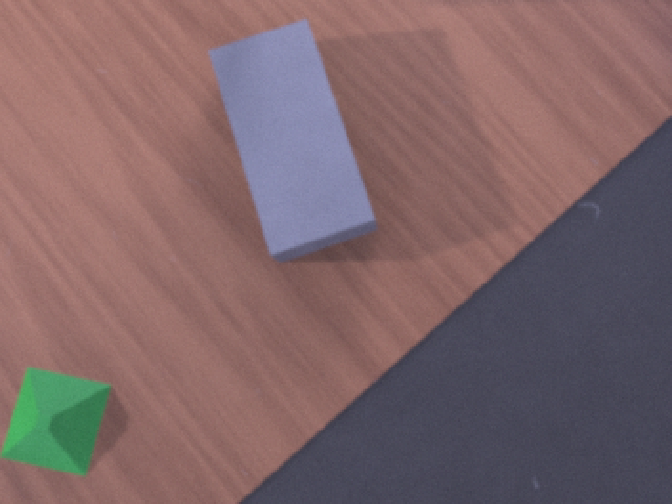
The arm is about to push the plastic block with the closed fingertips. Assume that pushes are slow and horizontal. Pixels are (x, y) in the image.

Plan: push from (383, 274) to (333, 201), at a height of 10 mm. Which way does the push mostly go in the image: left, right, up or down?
up

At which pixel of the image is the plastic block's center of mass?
(293, 140)

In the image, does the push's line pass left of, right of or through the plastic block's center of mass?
Through it

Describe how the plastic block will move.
It slides along with almost no turn.
